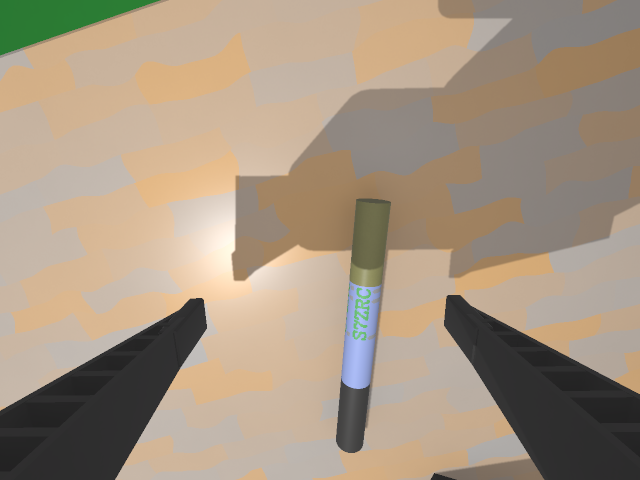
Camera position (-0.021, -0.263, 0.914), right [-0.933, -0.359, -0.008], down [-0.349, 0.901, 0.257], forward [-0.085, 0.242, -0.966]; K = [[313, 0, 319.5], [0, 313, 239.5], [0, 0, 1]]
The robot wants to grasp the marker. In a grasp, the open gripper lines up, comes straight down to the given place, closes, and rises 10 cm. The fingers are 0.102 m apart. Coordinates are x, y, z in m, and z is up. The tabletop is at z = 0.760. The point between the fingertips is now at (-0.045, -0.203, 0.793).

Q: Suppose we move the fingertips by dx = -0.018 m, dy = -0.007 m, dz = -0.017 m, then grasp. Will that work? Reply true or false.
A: false

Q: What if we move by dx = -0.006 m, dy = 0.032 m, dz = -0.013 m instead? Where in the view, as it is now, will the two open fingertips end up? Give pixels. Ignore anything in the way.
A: (209, 359) and (415, 357)

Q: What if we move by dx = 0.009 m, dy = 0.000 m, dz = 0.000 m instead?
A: (184, 306) and (424, 303)

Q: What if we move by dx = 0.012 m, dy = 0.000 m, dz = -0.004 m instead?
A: (182, 300) and (415, 297)
